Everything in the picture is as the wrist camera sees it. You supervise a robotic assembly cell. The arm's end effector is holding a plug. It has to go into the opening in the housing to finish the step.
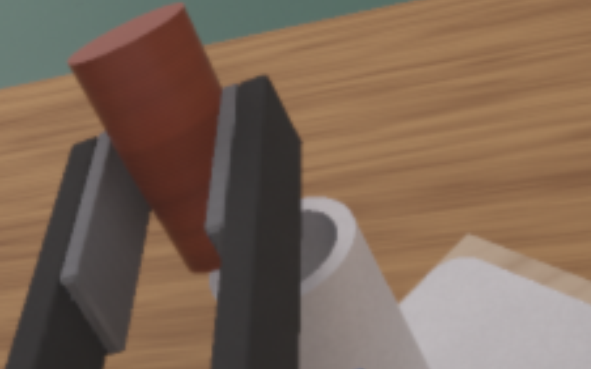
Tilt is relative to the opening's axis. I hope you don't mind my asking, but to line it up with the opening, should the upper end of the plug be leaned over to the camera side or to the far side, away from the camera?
Camera side
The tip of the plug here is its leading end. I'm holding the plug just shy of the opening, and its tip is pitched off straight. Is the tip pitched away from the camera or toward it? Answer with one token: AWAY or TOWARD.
TOWARD
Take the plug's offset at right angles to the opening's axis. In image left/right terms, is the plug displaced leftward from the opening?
Yes
